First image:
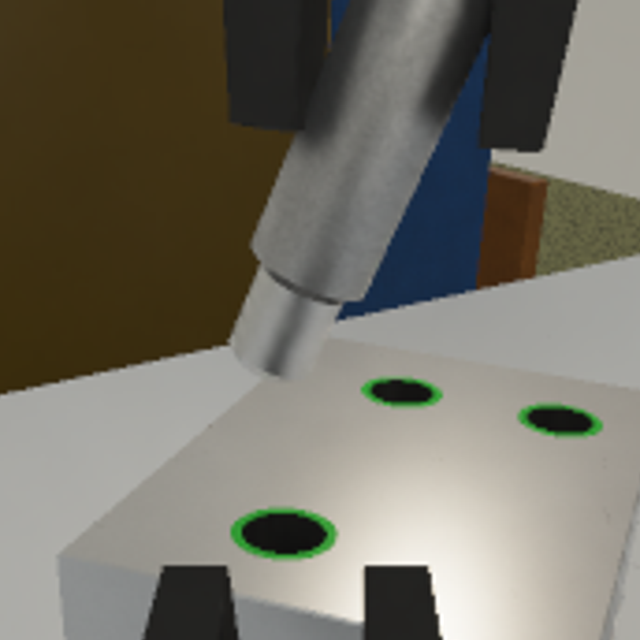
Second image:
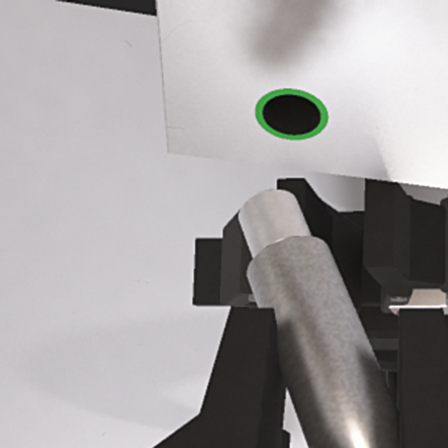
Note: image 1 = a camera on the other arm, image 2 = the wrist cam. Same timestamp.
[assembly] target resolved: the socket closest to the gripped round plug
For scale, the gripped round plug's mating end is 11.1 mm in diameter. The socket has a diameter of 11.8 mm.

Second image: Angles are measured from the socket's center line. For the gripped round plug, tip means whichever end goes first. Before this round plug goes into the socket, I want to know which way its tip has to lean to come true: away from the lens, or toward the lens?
Toward the lens

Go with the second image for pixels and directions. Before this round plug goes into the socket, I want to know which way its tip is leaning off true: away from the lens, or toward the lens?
Away from the lens

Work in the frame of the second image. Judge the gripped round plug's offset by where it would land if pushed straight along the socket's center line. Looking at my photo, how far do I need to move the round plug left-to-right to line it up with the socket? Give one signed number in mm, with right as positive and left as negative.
+4 mm

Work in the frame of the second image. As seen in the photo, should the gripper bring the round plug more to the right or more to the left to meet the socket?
It should bring it more to the right.

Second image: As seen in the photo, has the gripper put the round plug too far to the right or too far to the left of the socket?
It has put it too far to the left.

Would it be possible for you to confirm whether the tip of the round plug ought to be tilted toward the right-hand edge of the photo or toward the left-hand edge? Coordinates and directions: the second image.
It ought to be tilted toward the right-hand edge.

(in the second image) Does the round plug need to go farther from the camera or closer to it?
Farther from the camera, by 1 mm.

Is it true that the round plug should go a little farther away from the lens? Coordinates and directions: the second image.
Yes
